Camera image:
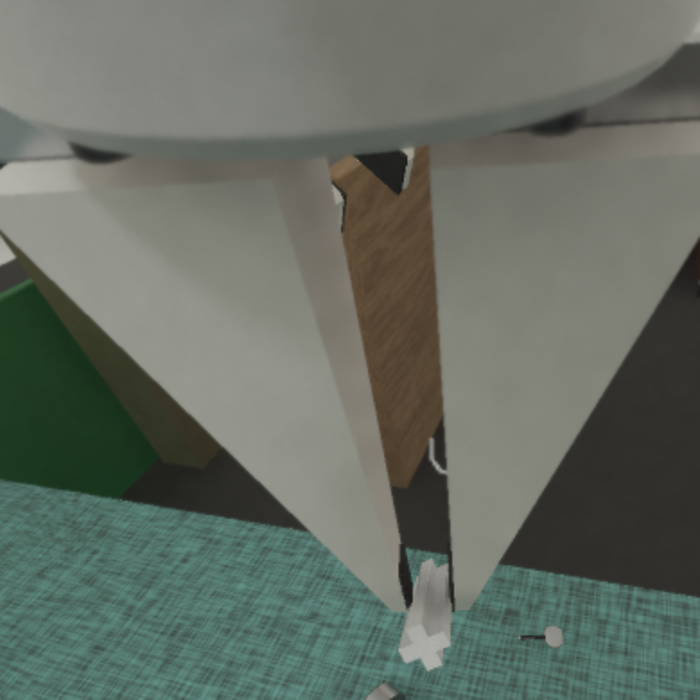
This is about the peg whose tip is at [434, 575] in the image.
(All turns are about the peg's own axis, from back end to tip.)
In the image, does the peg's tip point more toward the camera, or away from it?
Away
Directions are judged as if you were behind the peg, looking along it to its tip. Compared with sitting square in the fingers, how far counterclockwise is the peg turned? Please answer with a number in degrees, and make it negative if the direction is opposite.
22
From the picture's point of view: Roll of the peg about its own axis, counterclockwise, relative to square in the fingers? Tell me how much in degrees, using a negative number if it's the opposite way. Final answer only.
22
